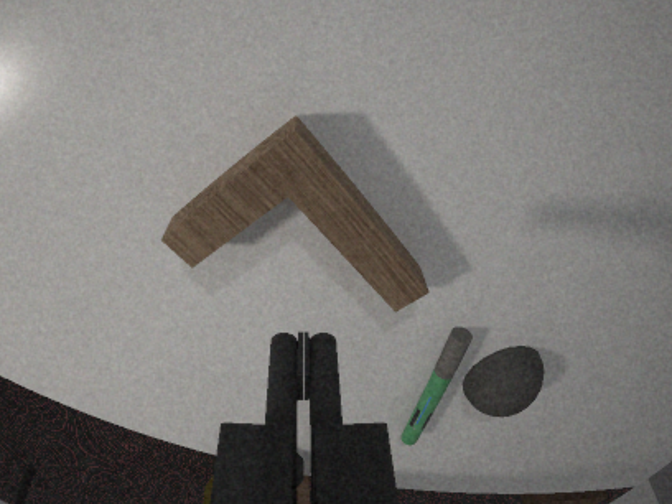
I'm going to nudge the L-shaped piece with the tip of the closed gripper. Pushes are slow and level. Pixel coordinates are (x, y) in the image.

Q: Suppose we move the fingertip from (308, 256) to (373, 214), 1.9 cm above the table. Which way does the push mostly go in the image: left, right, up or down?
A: right

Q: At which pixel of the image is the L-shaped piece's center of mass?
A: (305, 216)

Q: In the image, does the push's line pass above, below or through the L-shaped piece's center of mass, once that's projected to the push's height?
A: Below it

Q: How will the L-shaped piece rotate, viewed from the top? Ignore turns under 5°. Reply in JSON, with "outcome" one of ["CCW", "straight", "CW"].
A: {"outcome": "CCW"}
